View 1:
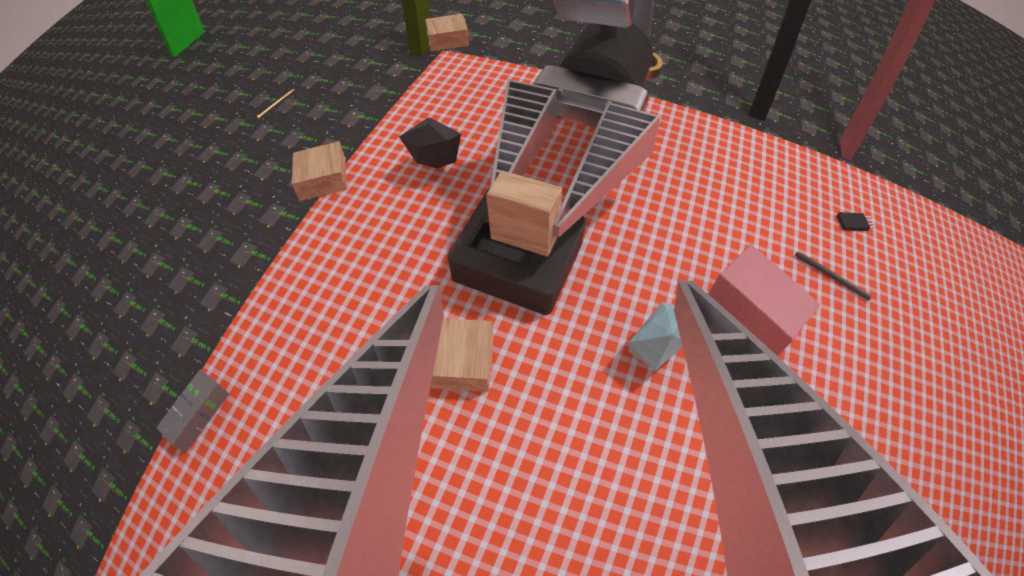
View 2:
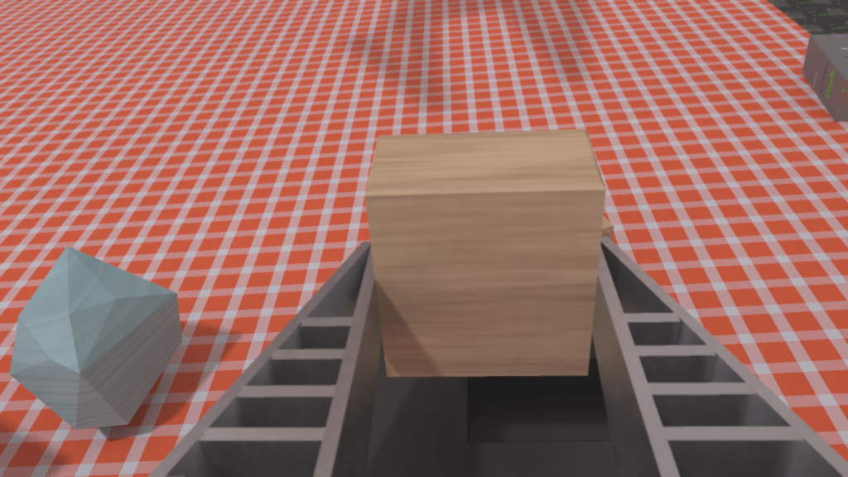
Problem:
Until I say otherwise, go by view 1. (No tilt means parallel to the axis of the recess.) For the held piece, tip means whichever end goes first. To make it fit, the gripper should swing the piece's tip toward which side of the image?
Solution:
Left

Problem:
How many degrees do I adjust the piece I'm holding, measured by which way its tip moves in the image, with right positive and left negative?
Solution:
-2°

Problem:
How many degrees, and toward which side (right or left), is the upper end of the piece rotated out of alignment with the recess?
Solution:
2° to the left

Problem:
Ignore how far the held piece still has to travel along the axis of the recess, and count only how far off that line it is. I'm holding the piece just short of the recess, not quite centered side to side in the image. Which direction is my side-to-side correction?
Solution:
Leftward.

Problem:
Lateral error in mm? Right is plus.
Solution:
12.6 mm

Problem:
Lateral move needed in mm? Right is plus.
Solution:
-12.6 mm

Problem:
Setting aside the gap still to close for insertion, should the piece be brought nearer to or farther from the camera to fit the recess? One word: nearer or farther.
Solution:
farther

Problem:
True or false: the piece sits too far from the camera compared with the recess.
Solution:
False

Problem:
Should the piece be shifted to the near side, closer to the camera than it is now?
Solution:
No
